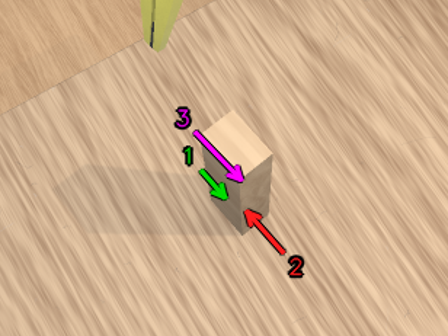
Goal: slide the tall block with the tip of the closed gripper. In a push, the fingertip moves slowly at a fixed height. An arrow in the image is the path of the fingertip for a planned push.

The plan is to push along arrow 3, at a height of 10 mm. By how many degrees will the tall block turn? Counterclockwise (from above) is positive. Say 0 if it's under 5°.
-19
